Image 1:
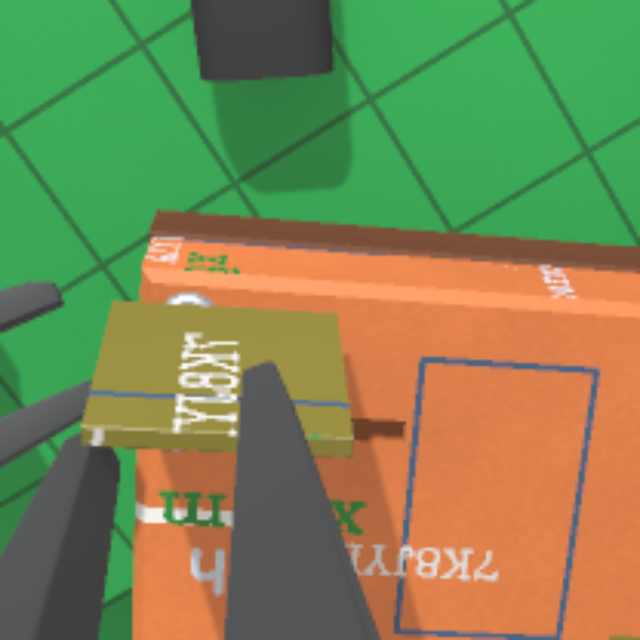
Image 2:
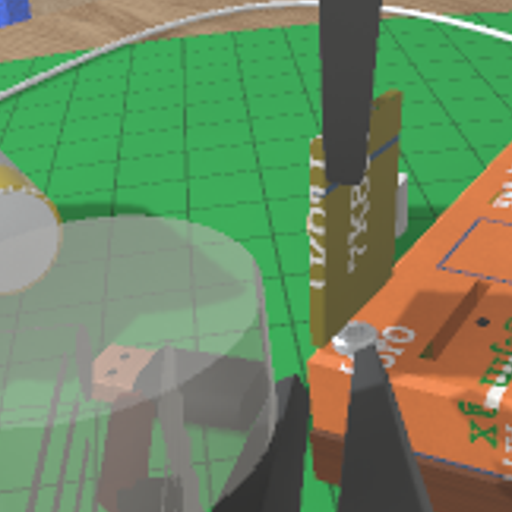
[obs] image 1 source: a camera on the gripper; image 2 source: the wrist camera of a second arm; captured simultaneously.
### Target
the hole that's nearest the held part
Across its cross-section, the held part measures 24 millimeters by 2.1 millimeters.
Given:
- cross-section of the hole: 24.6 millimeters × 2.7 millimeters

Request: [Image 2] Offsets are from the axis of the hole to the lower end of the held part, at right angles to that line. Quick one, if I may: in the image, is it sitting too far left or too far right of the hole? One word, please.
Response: left

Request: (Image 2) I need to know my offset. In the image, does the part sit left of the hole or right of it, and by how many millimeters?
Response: Left of it, 16.0 mm

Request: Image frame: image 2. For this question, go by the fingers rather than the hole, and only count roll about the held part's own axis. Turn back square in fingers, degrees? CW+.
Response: -25.6°

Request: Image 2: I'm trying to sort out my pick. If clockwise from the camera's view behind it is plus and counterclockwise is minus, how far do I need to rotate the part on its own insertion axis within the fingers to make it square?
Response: -25.6°

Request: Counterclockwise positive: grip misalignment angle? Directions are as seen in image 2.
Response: -25.6°

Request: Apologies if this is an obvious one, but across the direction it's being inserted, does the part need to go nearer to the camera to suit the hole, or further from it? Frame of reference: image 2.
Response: further

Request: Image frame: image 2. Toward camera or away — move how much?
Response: 2.0 mm away from the camera.

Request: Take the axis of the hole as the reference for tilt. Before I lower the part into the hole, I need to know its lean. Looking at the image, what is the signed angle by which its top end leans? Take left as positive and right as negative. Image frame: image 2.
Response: -3.3°
